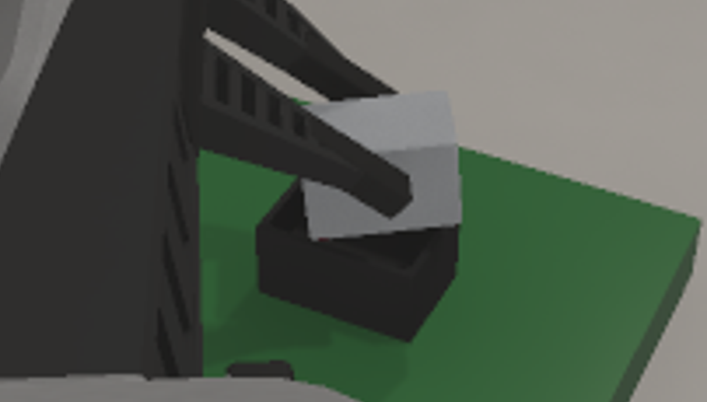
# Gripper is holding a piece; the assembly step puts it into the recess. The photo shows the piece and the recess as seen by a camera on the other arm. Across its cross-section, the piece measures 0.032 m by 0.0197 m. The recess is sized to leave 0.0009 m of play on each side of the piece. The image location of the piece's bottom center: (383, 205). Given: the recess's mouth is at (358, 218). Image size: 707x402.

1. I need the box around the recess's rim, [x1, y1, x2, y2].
[266, 170, 449, 270]
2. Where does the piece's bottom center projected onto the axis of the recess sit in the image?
(358, 200)
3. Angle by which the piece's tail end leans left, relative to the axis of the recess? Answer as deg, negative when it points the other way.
5.4
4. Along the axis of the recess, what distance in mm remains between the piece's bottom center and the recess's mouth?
5.1 mm
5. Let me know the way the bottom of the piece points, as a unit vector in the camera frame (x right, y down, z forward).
[0.07, 0.76, 0.64]
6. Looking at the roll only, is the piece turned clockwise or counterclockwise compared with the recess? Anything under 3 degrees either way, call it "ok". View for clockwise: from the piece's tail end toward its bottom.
Counterclockwise
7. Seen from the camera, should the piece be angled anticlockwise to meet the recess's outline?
No
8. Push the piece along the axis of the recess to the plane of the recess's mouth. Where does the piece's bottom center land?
(383, 223)
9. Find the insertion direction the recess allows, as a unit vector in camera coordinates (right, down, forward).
[-0.03, 0.75, 0.66]
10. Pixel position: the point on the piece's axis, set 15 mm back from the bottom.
(377, 148)
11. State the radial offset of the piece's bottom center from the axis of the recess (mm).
5.5
